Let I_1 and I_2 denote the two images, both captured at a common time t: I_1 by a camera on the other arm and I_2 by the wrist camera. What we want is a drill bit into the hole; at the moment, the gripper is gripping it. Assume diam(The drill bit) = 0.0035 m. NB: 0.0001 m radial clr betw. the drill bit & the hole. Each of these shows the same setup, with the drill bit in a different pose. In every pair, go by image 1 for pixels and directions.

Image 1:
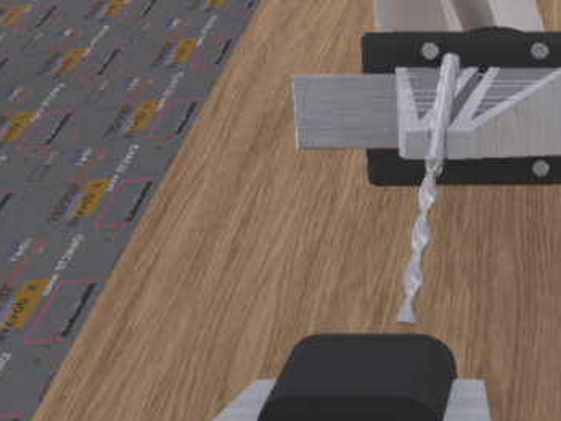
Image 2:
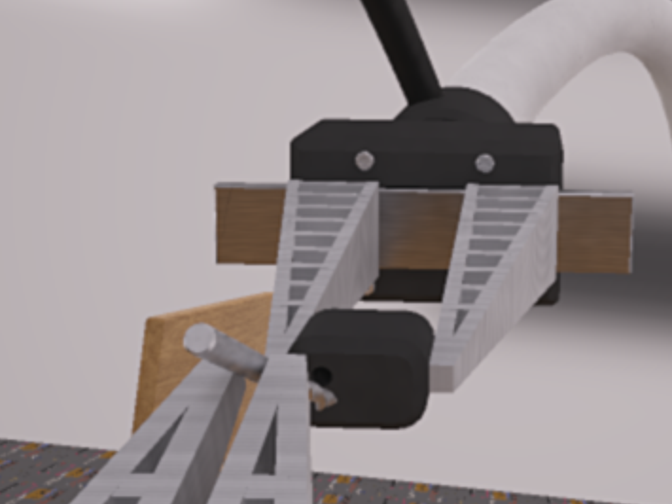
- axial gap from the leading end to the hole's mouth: 10 mm

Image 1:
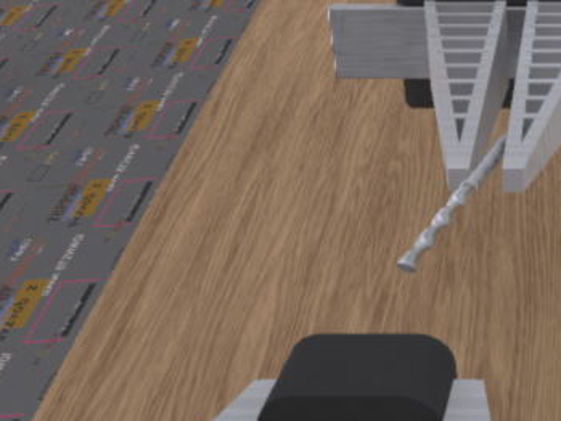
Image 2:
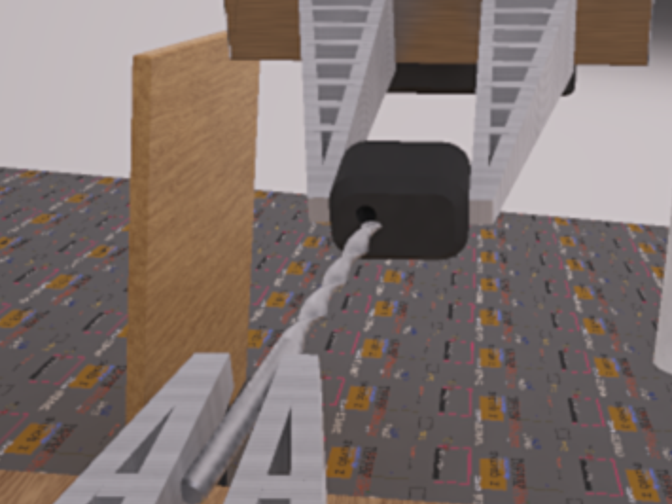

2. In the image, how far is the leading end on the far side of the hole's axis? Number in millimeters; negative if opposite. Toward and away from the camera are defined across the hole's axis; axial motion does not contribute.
-5
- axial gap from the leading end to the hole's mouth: 16 mm

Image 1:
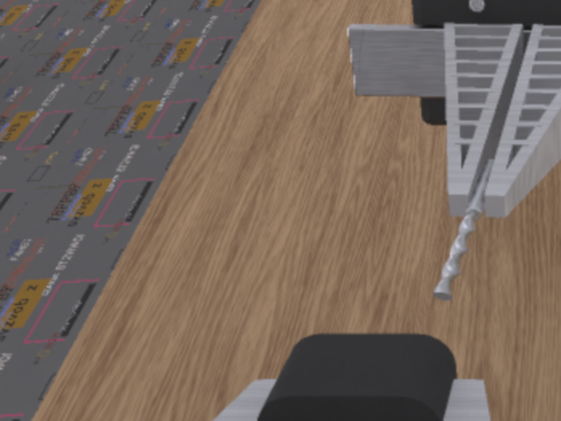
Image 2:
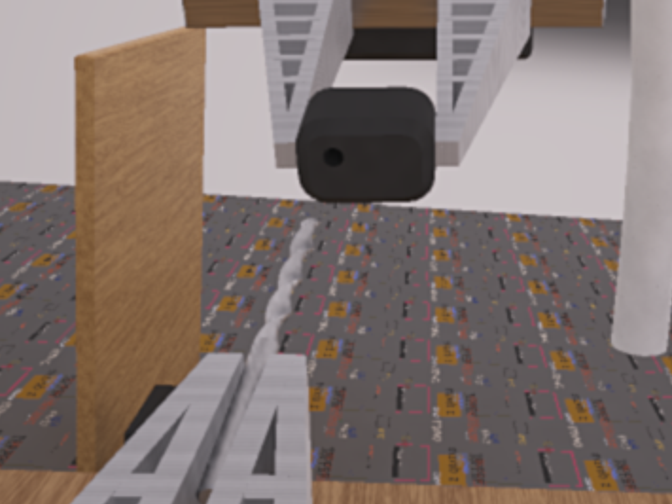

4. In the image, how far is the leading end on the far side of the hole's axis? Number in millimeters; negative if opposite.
+1
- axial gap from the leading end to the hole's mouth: 21 mm
